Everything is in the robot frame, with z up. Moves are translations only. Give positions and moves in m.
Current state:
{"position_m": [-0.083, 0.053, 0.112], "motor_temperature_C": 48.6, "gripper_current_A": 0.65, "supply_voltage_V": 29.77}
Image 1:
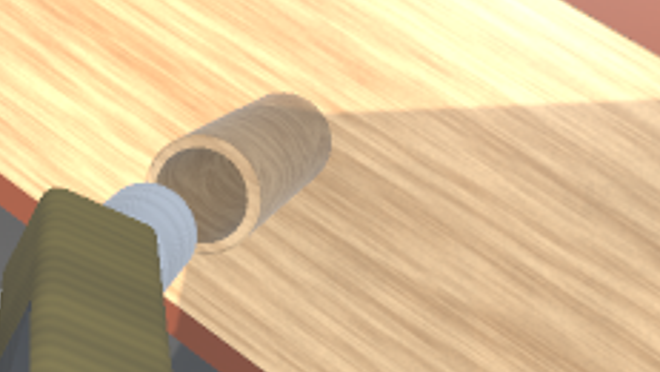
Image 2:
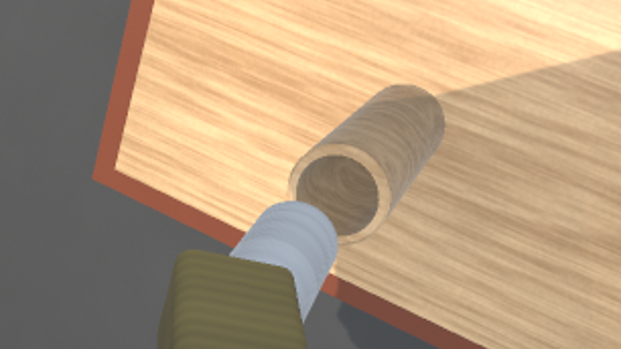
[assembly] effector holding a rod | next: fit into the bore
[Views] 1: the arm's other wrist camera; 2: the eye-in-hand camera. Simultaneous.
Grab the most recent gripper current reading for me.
0.65 A
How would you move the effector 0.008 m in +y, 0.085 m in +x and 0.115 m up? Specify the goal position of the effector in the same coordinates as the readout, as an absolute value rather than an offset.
[0.002, 0.061, 0.227]
